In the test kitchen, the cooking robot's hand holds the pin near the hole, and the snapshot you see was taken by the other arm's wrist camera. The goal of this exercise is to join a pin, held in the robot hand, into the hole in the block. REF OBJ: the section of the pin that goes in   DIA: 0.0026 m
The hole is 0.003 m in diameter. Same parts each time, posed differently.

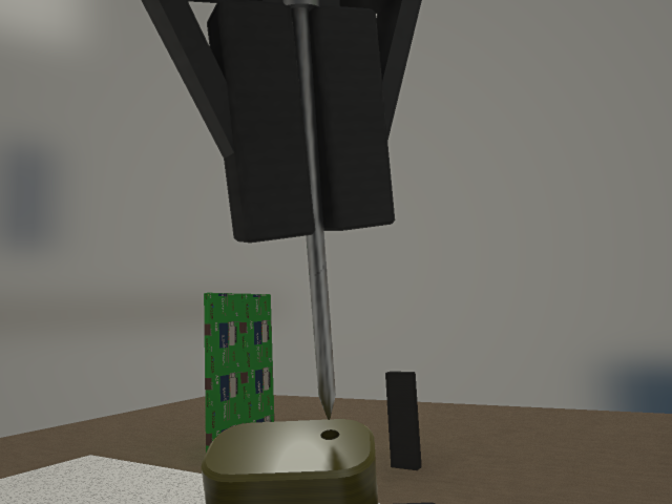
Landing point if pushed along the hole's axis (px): (330, 434)

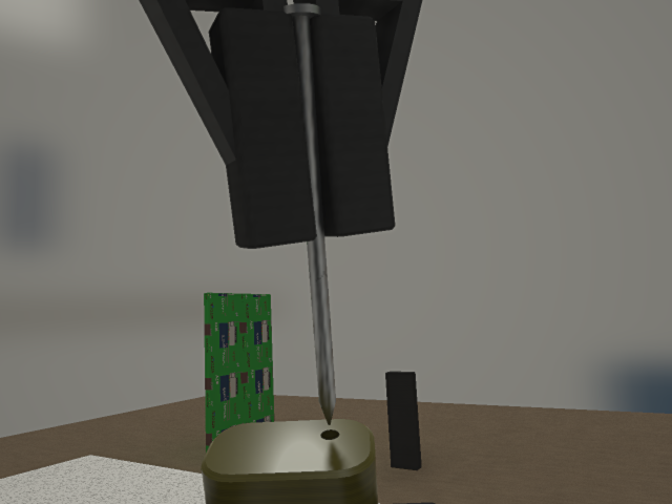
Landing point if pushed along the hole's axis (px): (330, 434)

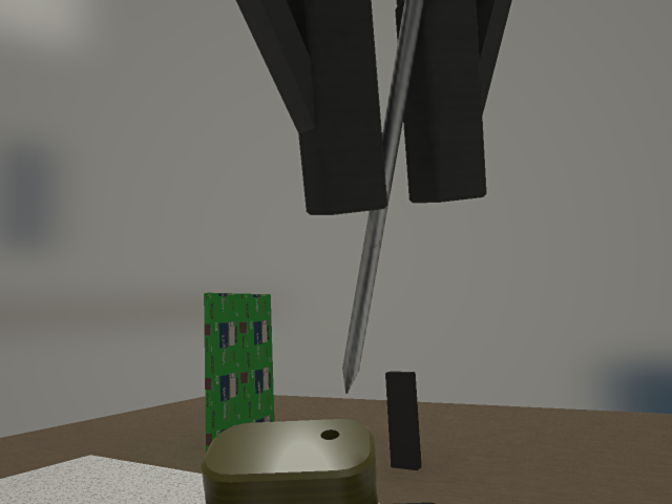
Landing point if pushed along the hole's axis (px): (348, 428)

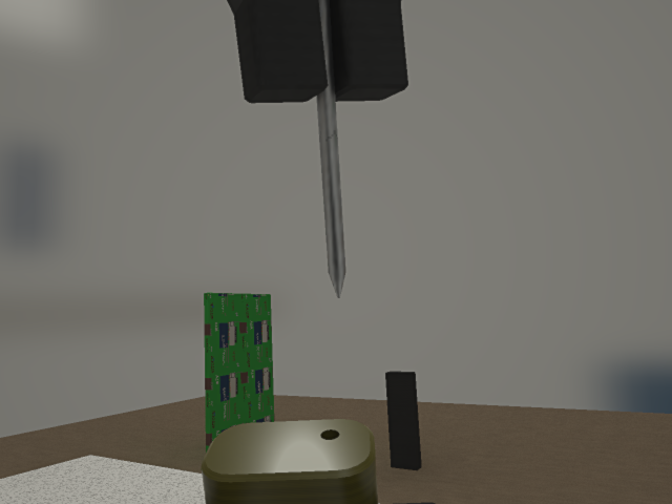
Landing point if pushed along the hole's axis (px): (347, 427)

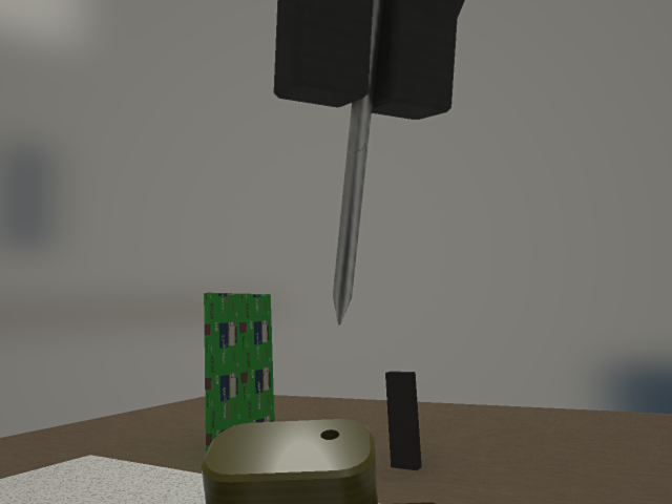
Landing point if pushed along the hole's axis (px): (347, 454)

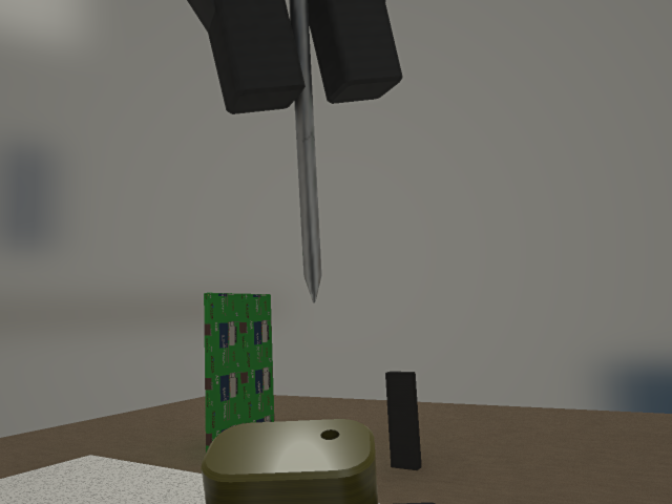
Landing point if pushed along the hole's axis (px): (324, 435)

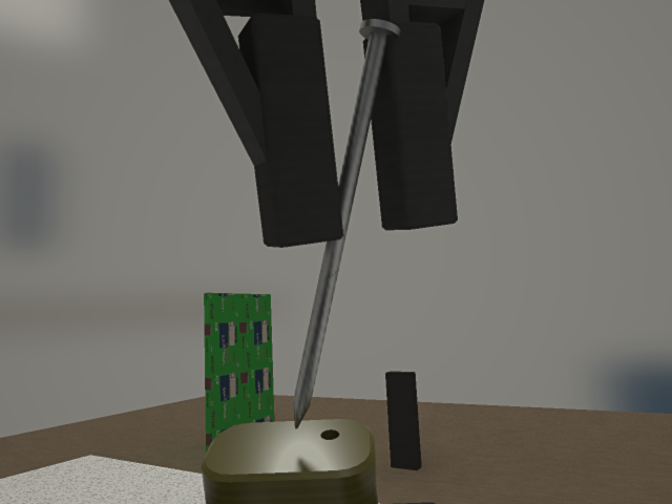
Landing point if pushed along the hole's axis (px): (297, 444)

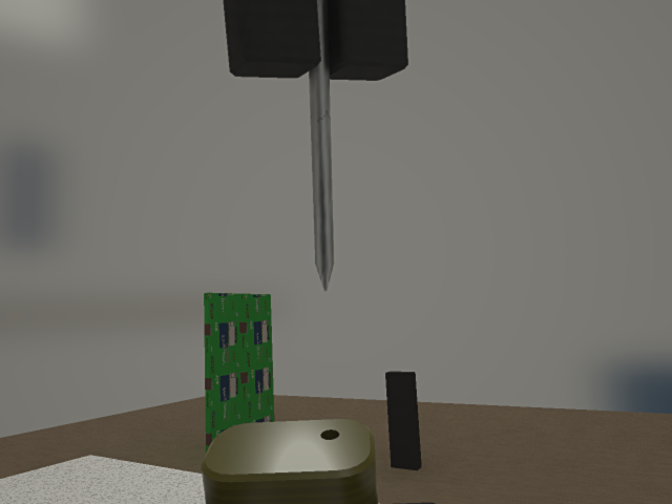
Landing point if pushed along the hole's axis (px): (336, 443)
